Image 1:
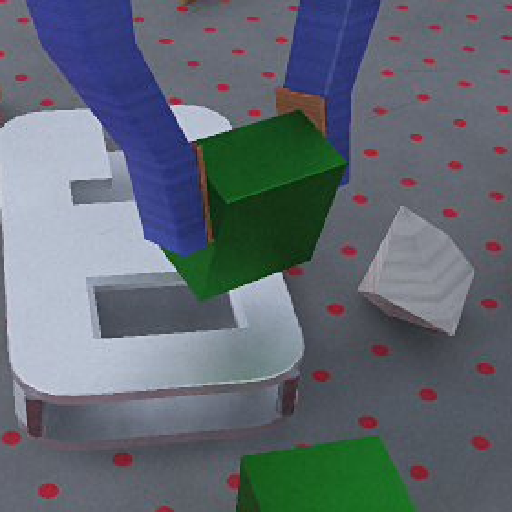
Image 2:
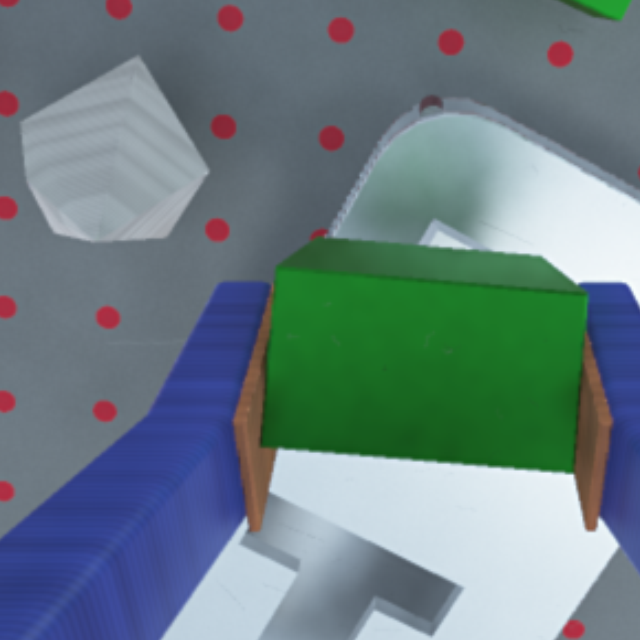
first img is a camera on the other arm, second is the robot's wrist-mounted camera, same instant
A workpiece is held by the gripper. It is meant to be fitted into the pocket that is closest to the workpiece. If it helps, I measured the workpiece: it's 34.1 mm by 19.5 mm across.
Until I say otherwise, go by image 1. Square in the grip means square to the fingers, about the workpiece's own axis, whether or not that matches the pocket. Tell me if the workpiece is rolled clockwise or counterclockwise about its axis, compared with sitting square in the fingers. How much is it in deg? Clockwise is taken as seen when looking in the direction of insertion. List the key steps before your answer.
Across its leading end, its midline runs from [214, 228] to [256, 281]
Square in the fingers, that would run from [212, 229] to [258, 280]
So it's rolled about 5° clockwise
=> clockwise, 5°
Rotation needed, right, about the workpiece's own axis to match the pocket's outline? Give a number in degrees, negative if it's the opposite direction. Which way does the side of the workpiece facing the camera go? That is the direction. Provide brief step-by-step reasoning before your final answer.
Across its leading end, its midline runs from [214, 228] to [256, 281]
Matched to the pocket, that would run from [229, 226] to [241, 284]
So it's rolled about 25° right
=> -25
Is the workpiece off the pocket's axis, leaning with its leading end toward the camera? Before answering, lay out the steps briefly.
Leading end at [235, 254]
30 mm back along its center line: [261, 165]
If it were straight, that would be at [243, 149]
The difference has a component of 12.0 px toward the camera
At about 2.33 px/mm, that's 12.0 / 2.33 = 5.2 mm
Its back end leans asin(5.2 / 30) = 10° that way, so its leading end points away from the camera
=> no
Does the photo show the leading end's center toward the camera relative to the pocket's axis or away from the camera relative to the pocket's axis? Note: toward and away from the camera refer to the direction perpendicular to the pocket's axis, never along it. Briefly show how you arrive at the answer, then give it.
Image 1: leading end at [235, 254], pocket at [165, 302]
Image 2: leading end at [423, 309], pocket at [497, 333]
Let g be the gap along the axis, d the offset away from image 1's camera, and s the offset to the right in image 1
s ≈ 17.6 mm
In image 1 it looks 12.3 mm out along the axis: 0.78 g + 0.63 d - 0.02 s = 12.3
In image 2 it looks -10.1 mm across the axis (right is positive): -0.79 d - 0.61 s = -10.1
Solving: g = 16.9 mm, d = -0.8 mm
=> toward
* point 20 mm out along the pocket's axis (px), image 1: [166, 239]
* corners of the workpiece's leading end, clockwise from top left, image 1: [158, 247], [268, 210], [310, 261], [199, 302]
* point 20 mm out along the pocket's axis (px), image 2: [510, 392]
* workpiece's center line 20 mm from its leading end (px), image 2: [424, 340]
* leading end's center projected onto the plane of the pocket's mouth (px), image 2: [423, 269]
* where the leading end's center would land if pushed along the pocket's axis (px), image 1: [231, 307]
